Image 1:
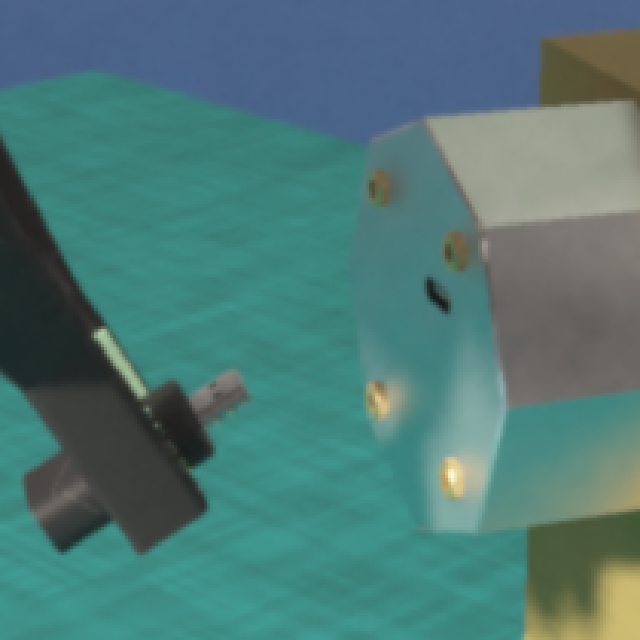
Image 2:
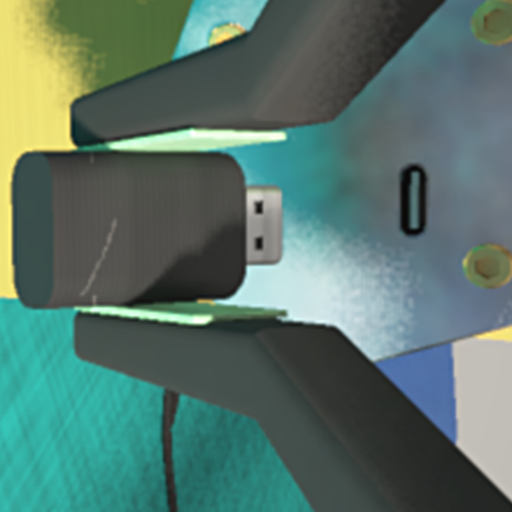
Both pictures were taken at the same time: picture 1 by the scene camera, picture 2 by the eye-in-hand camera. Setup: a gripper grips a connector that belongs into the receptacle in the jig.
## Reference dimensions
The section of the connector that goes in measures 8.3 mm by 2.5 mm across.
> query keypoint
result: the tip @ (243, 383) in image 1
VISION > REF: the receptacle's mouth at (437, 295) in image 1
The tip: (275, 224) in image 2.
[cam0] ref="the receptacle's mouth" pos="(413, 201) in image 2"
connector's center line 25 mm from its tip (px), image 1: (69, 496)
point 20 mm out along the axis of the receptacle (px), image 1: (284, 313)
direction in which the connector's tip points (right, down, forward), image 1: [0.84, -0.54, 0.09]
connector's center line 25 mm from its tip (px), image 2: (67, 229)
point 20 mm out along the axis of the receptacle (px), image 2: (375, 224)
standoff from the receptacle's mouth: 25 mm
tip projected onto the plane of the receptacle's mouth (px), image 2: (336, 197)
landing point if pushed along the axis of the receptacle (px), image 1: (435, 358)
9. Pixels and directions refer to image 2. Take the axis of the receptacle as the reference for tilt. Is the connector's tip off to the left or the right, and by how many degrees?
The right, 31°
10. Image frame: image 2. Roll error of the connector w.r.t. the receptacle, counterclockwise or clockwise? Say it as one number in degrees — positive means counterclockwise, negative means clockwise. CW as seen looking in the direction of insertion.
5
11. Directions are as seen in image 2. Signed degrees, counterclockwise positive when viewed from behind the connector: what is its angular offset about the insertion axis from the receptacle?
+5
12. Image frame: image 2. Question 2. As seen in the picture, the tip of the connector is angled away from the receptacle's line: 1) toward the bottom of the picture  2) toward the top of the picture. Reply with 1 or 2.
1
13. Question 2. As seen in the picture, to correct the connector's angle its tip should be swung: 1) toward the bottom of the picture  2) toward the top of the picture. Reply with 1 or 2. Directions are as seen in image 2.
2
